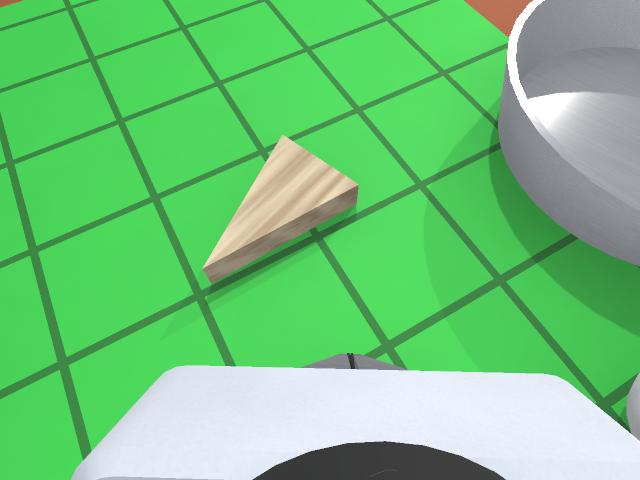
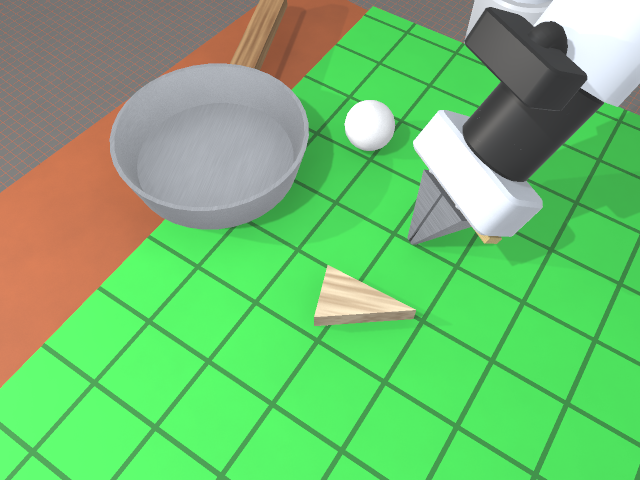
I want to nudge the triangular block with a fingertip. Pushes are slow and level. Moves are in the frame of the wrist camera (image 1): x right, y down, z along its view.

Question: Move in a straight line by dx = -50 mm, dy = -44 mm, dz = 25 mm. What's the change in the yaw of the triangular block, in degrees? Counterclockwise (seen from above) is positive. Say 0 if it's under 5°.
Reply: -24

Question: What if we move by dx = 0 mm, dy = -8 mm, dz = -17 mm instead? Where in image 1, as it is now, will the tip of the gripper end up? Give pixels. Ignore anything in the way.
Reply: (353, 349)

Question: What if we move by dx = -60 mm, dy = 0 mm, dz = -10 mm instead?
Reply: (170, 368)
